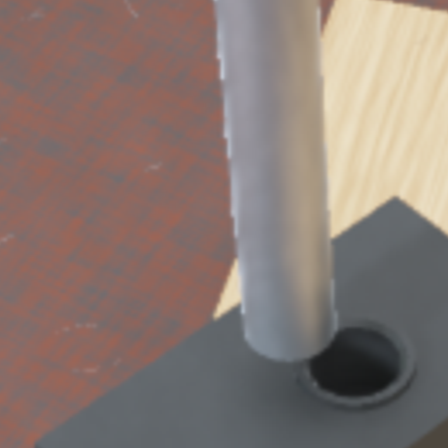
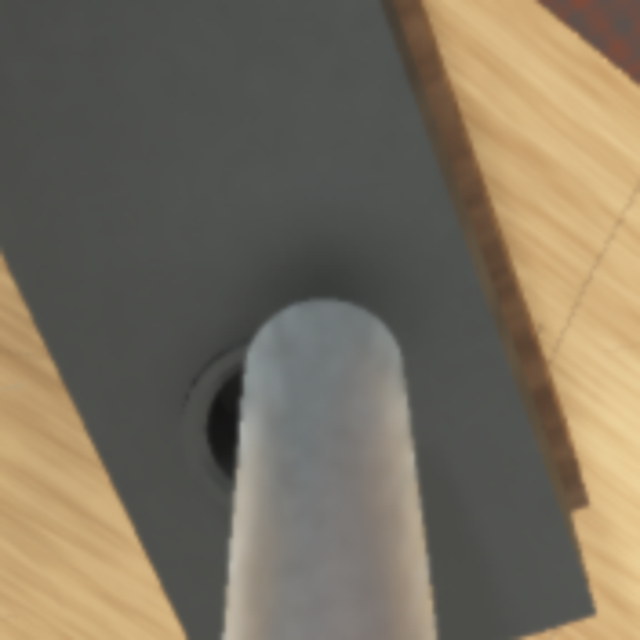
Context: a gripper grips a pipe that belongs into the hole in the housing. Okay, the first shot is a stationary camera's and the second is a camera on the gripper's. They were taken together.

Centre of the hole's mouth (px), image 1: (354, 357)
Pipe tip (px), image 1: (289, 327)
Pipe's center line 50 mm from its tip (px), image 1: (276, 133)
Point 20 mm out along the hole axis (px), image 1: (351, 286)
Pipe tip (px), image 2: (324, 374)
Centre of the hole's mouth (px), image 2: (282, 434)
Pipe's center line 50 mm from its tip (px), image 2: (329, 596)
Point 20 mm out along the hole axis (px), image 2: (277, 510)
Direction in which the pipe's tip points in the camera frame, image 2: [-0.02, -0.48, 0.88]
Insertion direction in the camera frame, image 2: [0.00, -0.48, 0.88]
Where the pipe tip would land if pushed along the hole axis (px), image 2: (324, 347)
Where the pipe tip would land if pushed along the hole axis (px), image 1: (291, 356)

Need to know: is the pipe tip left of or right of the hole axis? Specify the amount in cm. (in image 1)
Left, 1.21 cm

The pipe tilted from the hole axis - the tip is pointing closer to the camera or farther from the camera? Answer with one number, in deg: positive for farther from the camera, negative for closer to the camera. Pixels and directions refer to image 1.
-1
